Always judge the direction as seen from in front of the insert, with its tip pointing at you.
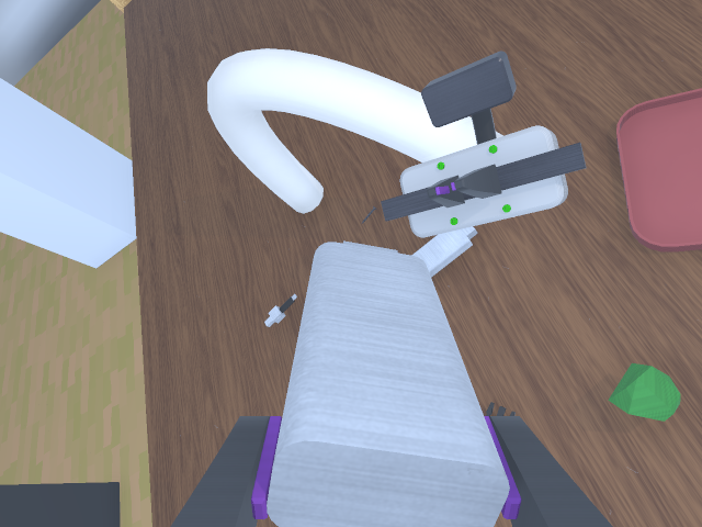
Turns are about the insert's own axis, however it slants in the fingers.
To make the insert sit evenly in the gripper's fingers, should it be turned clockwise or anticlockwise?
clockwise
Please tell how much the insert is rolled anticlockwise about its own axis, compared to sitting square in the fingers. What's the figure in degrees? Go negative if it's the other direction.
+11
